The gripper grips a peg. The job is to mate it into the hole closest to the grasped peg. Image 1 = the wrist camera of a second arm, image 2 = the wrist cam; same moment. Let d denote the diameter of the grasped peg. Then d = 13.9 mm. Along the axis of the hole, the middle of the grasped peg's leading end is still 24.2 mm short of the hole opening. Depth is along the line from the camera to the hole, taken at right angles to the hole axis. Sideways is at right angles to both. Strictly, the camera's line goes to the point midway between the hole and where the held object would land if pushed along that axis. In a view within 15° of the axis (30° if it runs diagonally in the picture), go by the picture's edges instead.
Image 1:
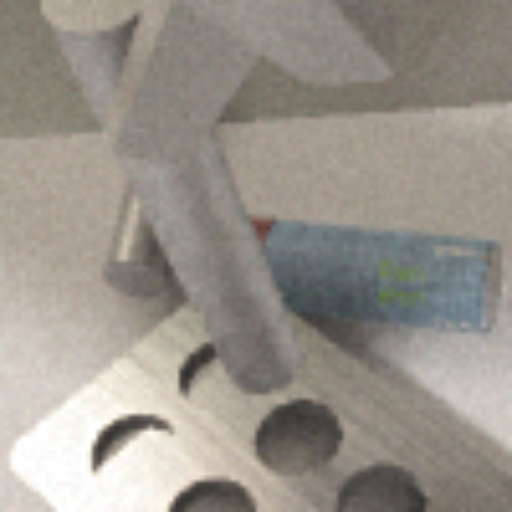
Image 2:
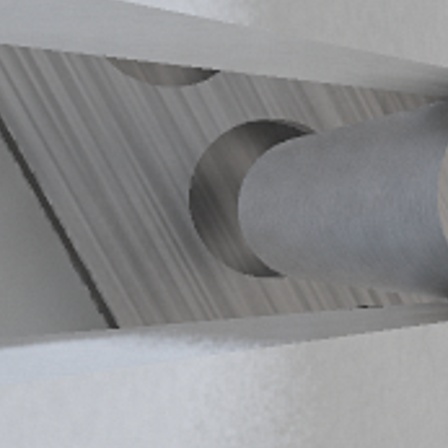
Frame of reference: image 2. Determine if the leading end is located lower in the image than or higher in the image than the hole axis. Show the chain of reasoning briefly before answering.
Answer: Leading end at (312, 208), hole at (272, 198)
Gap along the axis ≈ 24.2 mm
Pushed straight in, it lands at (271, 209)
Its miss has a component of 10.9 px toward the bottom of the picture
Scale that way ≈ 9.26 px/mm
Offset = 10.9 / 9.26 = 1.2 mm
Final answer: lower
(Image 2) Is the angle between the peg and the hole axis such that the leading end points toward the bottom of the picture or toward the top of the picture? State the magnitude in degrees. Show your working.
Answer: Leading end at (312, 208)
50 mm back along its center line: (434, 201)
If it were straight, that would be at (436, 205)
The difference has a component of 3.9 px toward the top of the picture
At about 13.72 px/mm, that's 3.9 / 13.72 = 0.3 mm
Its back end leans asin(0.3 / 50) = 0° that way
Final answer: 0 degrees
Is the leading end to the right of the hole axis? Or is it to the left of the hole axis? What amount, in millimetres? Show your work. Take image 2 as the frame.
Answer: Leading end at (312, 208), hole at (272, 198)
Gap along the axis ≈ 24.2 mm
Pushed straight in, it lands at (271, 209)
Its miss has a component of 1.2 px to the left
Scale that way ≈ 9.52 px/mm
Offset = 1.2 / 9.52 = 0.1 mm
Final answer: left, 0.1 mm
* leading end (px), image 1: (264, 361)
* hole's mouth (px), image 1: (298, 437)
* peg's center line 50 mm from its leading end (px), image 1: (175, 164)
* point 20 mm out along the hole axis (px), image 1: (272, 379)
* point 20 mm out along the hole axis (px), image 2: (305, 196)
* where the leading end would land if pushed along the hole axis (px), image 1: (297, 432)
